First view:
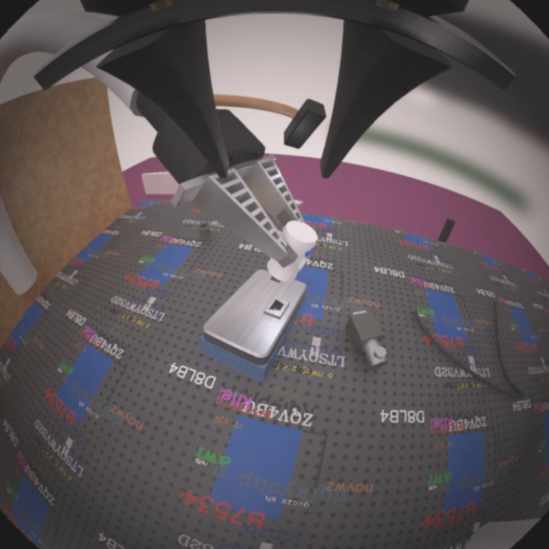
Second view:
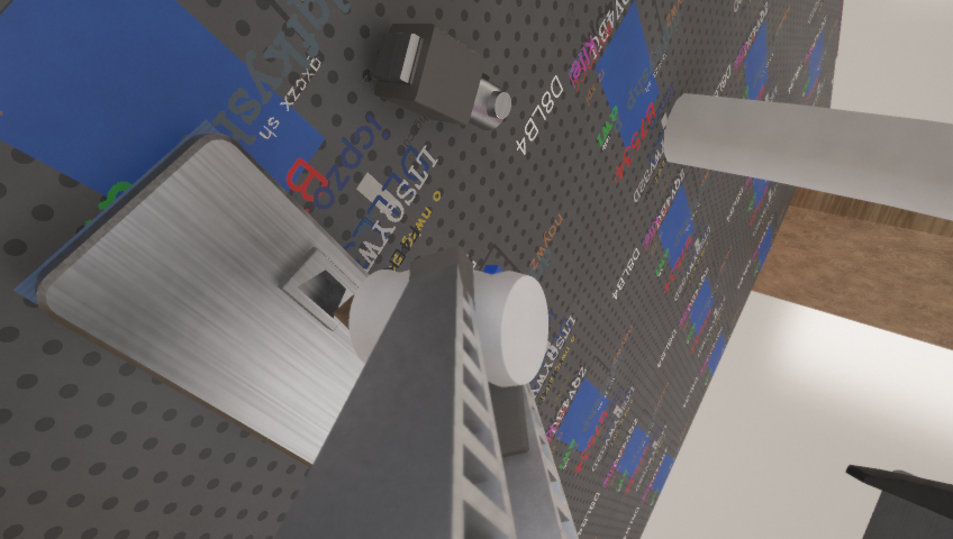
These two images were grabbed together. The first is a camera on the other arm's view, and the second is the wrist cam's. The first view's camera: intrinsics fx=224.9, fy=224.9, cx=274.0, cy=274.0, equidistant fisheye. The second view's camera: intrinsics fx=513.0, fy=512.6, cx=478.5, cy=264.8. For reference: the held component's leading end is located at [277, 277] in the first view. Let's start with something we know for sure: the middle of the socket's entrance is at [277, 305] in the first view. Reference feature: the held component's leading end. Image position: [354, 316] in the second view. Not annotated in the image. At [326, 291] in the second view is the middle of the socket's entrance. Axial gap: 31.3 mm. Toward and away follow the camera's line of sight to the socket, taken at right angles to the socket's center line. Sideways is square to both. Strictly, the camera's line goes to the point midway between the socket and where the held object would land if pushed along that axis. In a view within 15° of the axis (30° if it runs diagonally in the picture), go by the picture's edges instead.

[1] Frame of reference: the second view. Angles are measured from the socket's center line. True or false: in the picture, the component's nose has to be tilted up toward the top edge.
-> True

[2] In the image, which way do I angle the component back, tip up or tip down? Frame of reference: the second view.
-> Tip up

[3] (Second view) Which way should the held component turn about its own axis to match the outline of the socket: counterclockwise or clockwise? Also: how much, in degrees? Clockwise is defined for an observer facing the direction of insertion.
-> Counterclockwise, 1°

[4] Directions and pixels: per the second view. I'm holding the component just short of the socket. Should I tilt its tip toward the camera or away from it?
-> Away from the camera.

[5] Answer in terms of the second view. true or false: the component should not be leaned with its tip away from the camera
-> false

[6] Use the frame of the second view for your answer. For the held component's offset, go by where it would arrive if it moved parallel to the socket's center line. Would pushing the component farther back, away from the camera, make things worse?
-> No

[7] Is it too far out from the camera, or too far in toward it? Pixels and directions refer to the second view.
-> Too far in toward the camera, 5 mm.

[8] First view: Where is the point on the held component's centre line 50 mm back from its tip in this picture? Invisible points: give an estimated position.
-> [297, 239]

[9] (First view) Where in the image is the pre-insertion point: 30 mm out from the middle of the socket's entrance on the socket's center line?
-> [280, 282]

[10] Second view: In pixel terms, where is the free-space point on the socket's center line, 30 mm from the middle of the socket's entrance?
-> [368, 311]

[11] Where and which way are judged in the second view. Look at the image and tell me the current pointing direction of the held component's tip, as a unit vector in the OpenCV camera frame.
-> [-0.86, 0.00, 0.52]

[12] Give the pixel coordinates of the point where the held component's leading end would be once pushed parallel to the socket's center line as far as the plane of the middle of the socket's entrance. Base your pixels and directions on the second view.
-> [310, 294]

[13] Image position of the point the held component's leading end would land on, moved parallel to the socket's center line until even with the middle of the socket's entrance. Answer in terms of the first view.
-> [274, 302]
